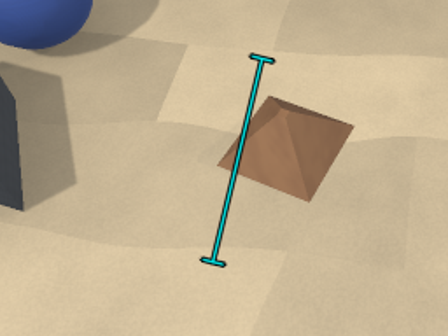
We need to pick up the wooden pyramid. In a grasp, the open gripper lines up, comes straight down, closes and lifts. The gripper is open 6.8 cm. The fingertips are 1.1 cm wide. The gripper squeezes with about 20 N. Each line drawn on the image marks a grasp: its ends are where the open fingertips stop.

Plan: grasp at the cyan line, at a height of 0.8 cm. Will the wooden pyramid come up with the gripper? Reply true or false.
false
